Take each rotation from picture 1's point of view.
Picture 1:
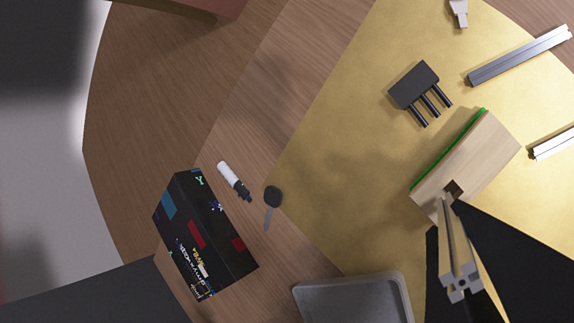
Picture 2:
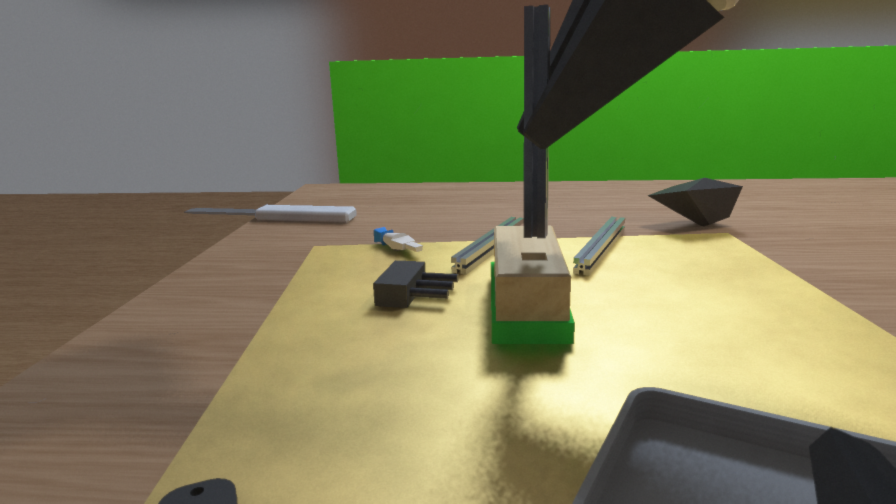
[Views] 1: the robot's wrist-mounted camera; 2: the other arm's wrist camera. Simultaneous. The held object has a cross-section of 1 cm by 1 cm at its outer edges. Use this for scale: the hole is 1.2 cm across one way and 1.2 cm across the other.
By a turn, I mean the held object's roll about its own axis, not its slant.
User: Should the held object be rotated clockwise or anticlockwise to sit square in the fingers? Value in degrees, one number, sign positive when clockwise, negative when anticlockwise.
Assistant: -19
